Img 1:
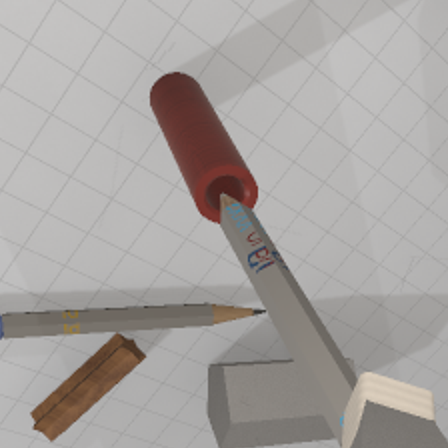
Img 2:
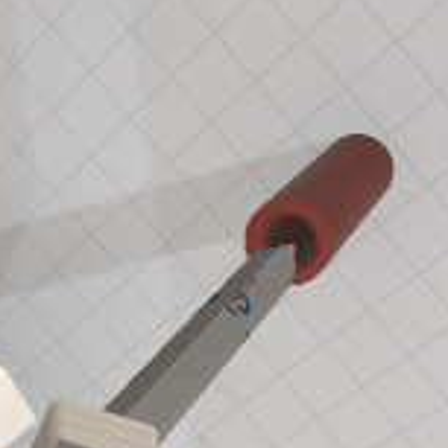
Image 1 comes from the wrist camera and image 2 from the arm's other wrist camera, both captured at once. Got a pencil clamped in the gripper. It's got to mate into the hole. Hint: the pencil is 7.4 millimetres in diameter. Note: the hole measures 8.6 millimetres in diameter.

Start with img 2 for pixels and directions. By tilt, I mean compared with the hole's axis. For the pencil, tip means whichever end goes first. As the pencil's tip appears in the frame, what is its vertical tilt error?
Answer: Tip tilted up

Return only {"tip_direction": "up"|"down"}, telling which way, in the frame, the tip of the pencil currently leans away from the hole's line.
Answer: {"tip_direction": "up"}

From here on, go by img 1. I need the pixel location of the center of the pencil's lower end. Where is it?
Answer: (222, 194)

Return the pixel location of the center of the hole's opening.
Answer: (226, 195)

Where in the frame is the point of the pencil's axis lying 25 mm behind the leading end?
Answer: (255, 251)

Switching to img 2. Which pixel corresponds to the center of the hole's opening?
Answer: (287, 242)

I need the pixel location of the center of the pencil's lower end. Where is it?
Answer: (292, 246)

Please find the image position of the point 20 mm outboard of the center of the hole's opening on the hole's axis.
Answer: (251, 280)

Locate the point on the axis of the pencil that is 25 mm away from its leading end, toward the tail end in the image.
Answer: (243, 302)

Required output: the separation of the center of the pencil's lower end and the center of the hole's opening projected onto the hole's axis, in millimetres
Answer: 0.2 mm

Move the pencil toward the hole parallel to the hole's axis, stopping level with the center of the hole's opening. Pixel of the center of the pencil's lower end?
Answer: (292, 246)

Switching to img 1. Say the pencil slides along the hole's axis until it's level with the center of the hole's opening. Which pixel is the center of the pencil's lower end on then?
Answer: (222, 194)

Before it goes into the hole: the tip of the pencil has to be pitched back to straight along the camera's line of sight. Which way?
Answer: Toward the lens
